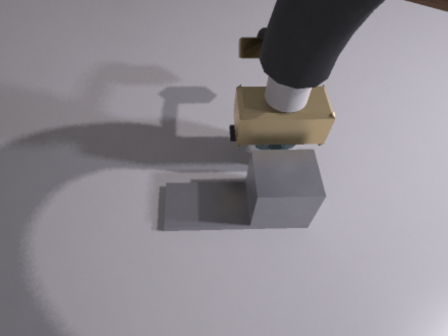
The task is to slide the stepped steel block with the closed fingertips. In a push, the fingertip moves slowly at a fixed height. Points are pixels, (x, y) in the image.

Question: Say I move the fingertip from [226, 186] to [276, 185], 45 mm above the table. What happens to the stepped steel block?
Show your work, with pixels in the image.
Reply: In the image, it goes mostly right.
The center of mass is at [268, 192]. Projected to the push's height, it's at [270, 185].
The push's line passes through the center of mass.
Pushing right, through the center of mass, slides it with almost no turn.
Answer: It slides along with almost no turn.
